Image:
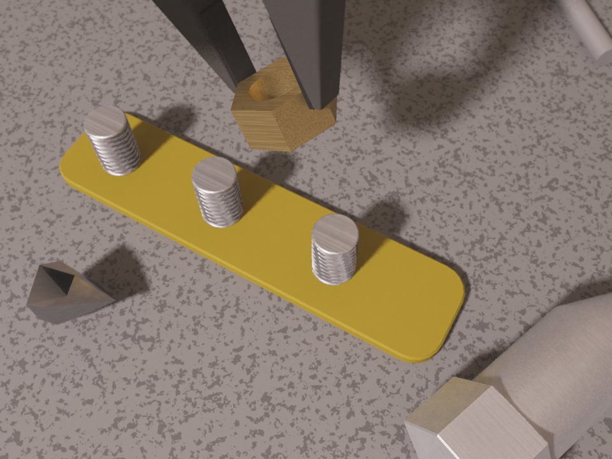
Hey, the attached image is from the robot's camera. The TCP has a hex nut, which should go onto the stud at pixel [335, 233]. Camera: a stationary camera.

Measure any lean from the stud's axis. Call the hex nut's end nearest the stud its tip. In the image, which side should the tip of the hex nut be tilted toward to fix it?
Left

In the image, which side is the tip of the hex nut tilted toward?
Right

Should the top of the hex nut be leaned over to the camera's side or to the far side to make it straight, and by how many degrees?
To the camera's side, 20 degrees.

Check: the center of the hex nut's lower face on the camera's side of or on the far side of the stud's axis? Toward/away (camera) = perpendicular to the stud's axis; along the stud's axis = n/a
Far side

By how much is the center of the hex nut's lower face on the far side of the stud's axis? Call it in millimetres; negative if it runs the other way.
14
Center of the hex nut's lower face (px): (294, 123)
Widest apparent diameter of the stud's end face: 44 px
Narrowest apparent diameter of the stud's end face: 38 px
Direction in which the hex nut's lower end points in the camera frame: [0.36, 0.71, 0.60]
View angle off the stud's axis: 29 deg
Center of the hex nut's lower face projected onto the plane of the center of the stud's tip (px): (297, 195)
